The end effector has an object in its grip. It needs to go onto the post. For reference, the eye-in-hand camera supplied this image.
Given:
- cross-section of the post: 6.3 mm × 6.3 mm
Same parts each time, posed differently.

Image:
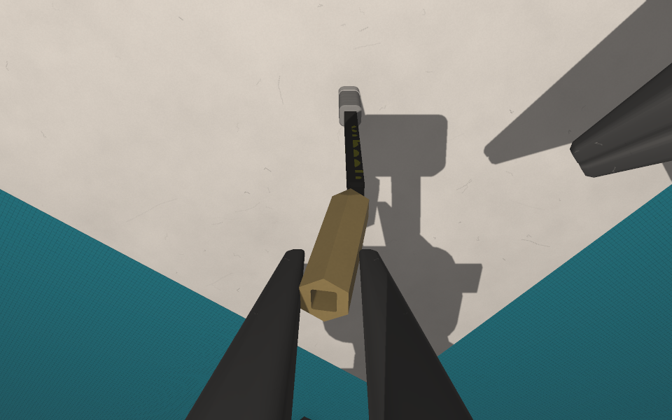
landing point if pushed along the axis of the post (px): (349, 190)
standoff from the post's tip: 11.0 mm

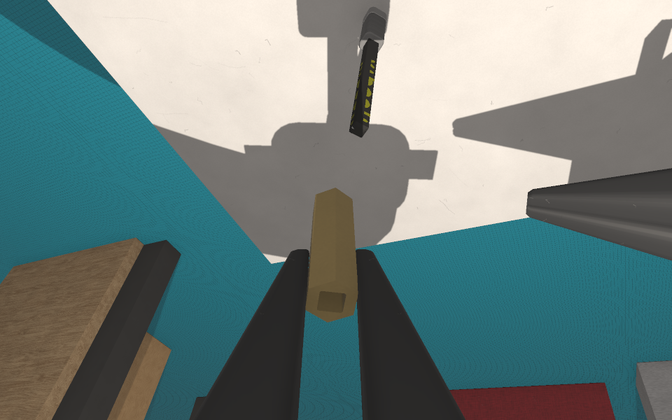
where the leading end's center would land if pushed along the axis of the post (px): (347, 122)
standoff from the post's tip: 47.7 mm

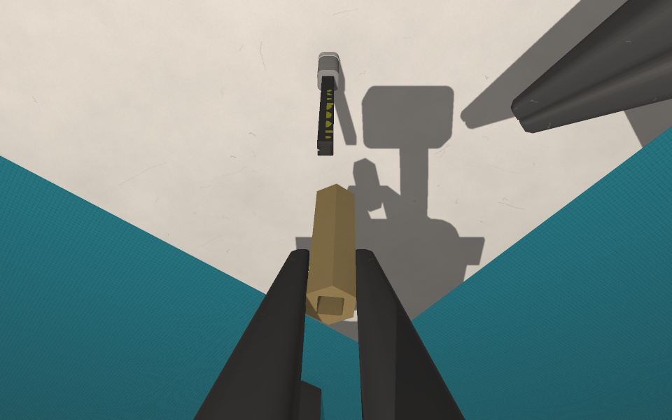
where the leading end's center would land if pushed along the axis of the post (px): (334, 158)
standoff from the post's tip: 30.0 mm

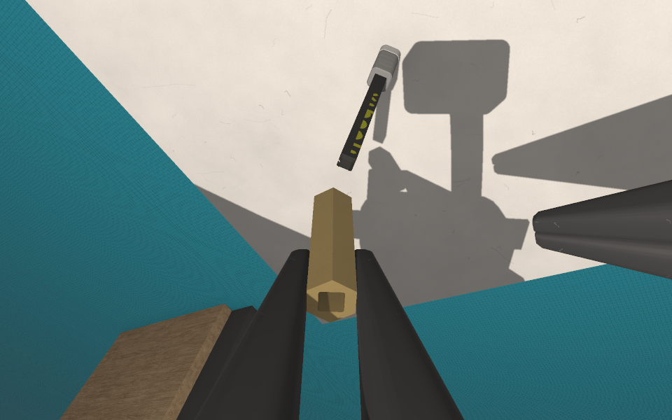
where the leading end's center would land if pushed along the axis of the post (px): (348, 165)
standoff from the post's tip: 24.5 mm

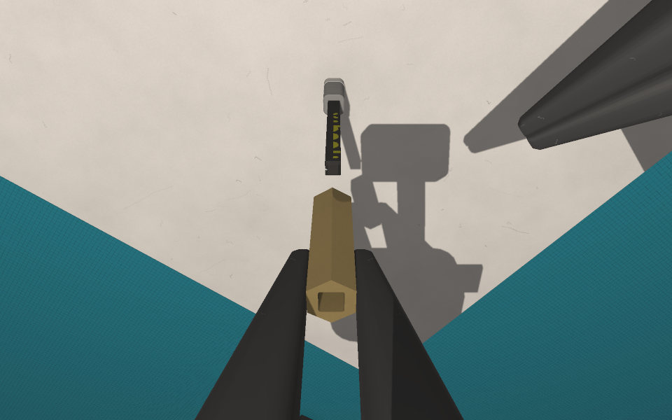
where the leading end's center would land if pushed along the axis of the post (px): (332, 169)
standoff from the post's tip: 27.2 mm

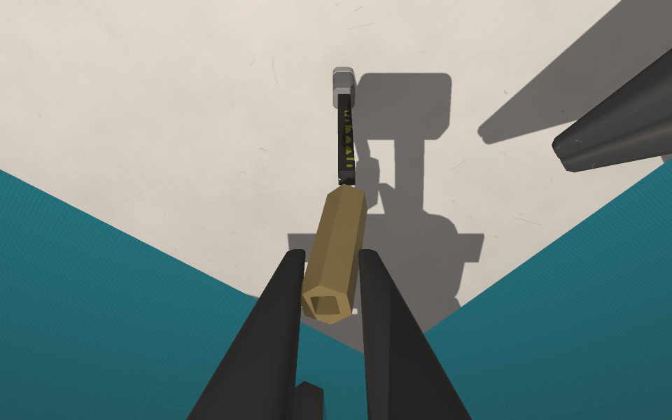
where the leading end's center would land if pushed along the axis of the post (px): (346, 175)
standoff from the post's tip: 16.7 mm

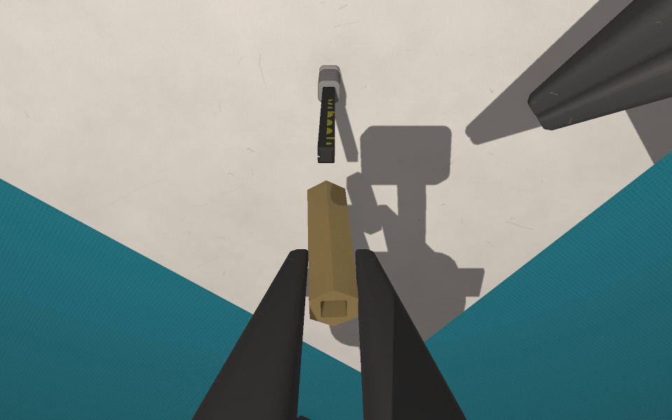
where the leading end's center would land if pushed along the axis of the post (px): (327, 172)
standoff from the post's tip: 18.7 mm

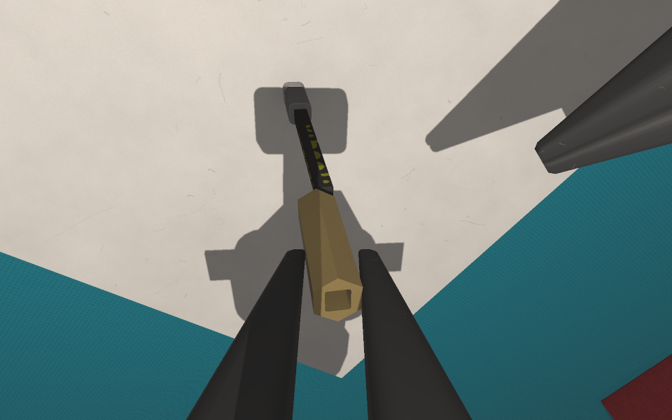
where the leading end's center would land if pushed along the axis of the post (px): (312, 193)
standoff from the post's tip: 8.8 mm
